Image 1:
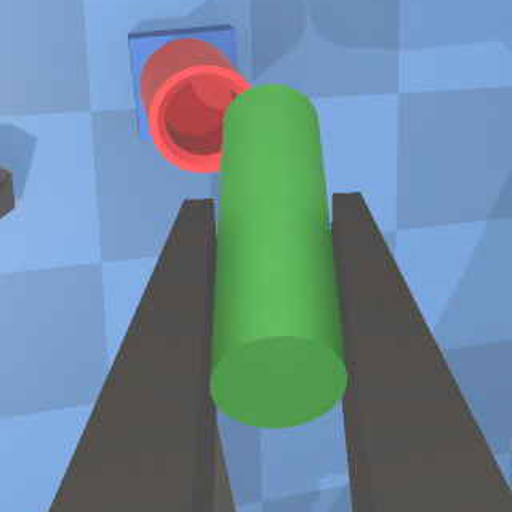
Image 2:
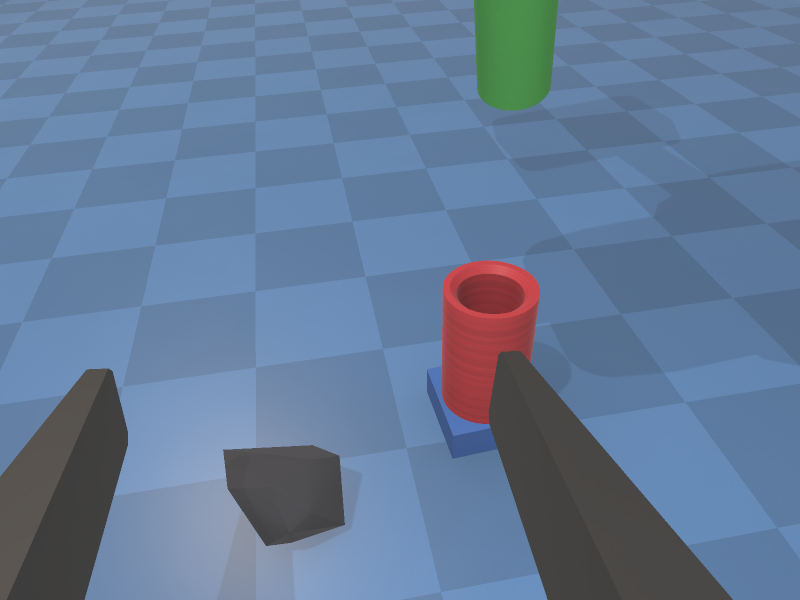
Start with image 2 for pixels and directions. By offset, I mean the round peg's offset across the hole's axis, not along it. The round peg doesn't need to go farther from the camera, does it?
No, it doesn't.
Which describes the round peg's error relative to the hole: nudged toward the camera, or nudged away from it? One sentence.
It's nudged away from the camera.
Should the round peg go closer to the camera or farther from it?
Closer
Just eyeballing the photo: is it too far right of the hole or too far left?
It's too far right.
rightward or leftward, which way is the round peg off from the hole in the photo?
rightward
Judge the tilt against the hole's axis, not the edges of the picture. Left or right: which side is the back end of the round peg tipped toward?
Left
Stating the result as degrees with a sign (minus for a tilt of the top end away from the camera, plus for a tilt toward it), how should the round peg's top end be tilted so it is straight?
-21°
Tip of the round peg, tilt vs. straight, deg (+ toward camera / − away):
-21°
